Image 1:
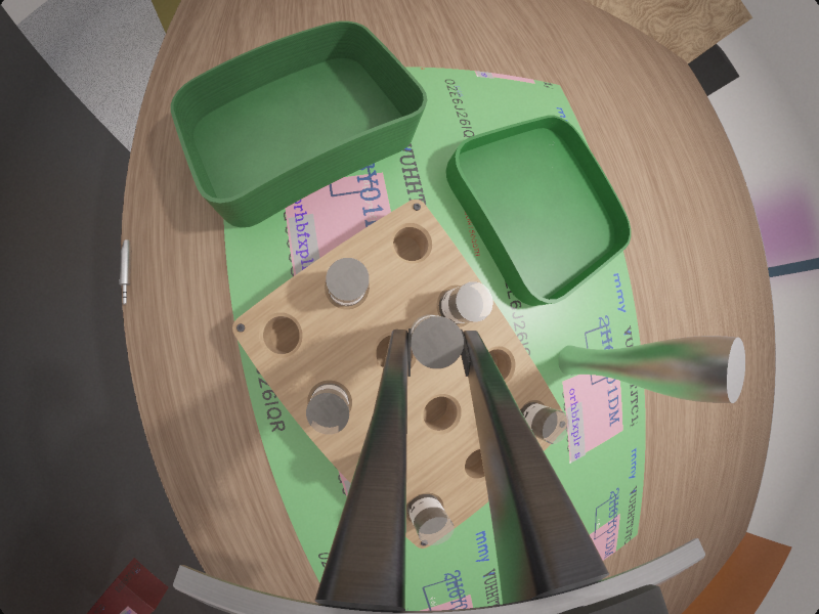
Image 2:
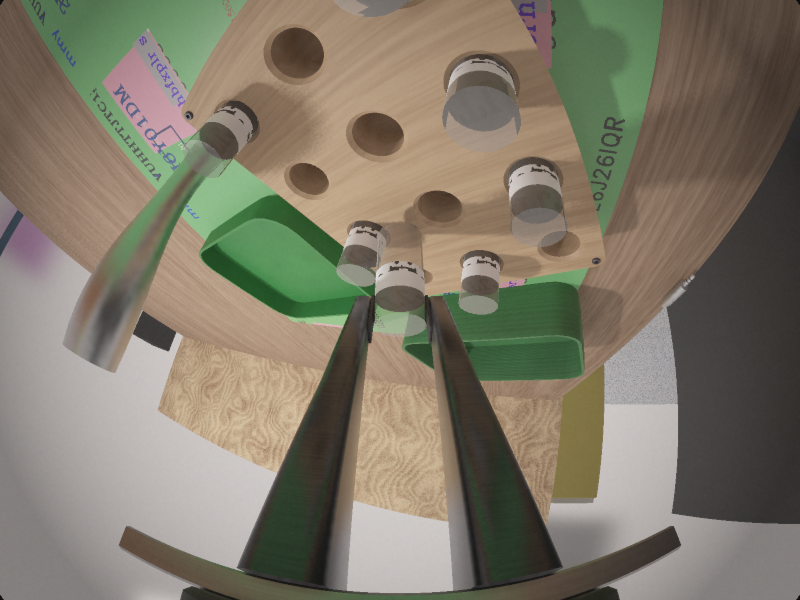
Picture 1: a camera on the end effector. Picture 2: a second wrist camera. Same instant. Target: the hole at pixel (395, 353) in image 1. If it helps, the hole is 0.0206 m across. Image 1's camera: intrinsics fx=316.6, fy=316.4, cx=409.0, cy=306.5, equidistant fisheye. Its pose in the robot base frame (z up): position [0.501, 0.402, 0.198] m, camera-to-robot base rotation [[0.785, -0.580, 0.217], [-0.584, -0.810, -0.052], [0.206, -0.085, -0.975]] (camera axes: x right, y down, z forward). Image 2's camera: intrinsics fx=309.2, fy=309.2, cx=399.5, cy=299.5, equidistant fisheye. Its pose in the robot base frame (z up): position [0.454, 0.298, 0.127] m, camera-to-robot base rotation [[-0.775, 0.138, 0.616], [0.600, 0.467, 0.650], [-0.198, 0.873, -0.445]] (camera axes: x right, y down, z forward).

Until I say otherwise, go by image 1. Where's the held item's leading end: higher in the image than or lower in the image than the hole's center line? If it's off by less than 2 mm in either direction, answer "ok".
higher
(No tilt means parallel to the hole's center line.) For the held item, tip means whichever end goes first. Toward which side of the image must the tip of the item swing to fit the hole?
Left
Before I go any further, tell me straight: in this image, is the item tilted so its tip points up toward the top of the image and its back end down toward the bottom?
Yes
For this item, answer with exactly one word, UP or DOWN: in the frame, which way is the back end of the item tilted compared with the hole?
DOWN
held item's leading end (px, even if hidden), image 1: [429, 333]
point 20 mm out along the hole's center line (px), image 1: [401, 356]
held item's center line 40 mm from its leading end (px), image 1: [435, 341]
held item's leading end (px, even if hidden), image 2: [399, 235]
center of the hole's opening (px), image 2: [439, 210]
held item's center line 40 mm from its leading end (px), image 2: [399, 310]
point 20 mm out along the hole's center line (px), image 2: [433, 244]
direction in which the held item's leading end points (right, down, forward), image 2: [0.00, -0.85, 0.53]
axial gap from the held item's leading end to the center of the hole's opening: 9.6 mm
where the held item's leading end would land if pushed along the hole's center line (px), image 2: [403, 220]
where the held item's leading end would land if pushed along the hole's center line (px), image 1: [424, 333]
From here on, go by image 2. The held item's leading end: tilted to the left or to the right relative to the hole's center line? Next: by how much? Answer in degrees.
left, 11°
